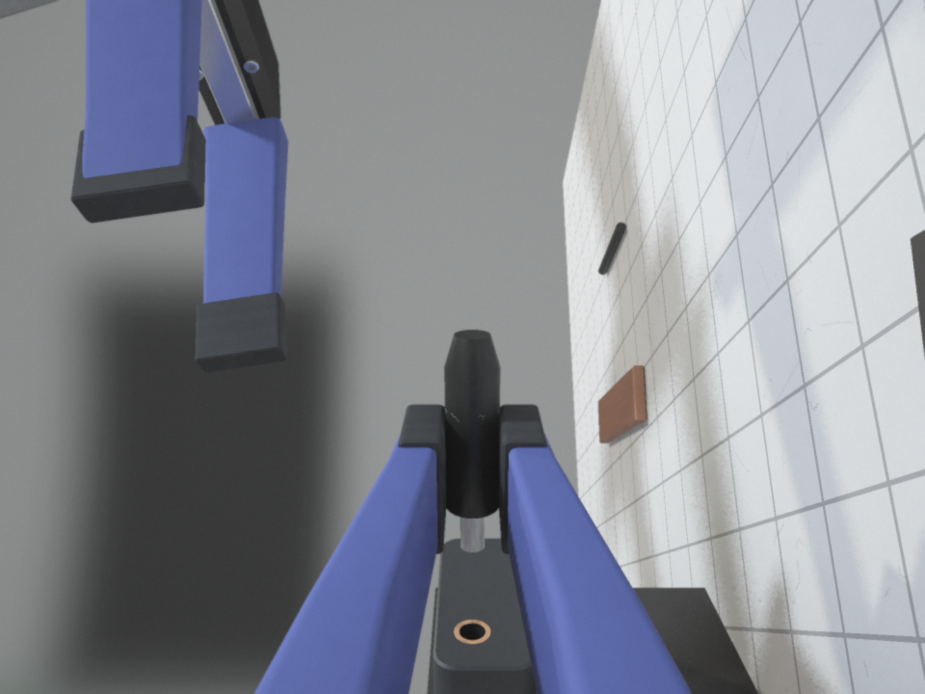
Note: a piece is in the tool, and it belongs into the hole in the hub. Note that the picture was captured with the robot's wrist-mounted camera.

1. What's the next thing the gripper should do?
It's lined up and straight, so guide it straight in.
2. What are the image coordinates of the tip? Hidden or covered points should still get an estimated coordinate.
(472, 548)
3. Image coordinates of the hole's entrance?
(472, 631)
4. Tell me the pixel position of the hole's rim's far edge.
(472, 623)
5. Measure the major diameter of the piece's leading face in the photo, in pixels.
17 px
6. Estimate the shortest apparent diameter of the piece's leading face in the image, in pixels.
9 px
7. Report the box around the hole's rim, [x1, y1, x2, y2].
[459, 623, 485, 640]
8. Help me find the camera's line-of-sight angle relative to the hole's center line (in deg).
52 degrees
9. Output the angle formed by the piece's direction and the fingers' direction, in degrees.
90 degrees
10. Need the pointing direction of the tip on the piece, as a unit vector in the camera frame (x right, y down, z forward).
[0.00, 0.96, 0.29]
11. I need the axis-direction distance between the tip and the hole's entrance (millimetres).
22 mm
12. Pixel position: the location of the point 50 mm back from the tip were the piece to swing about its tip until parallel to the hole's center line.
(472, 336)
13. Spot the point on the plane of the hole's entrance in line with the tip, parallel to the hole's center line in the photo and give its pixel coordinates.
(472, 632)
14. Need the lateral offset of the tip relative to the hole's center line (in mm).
0 mm
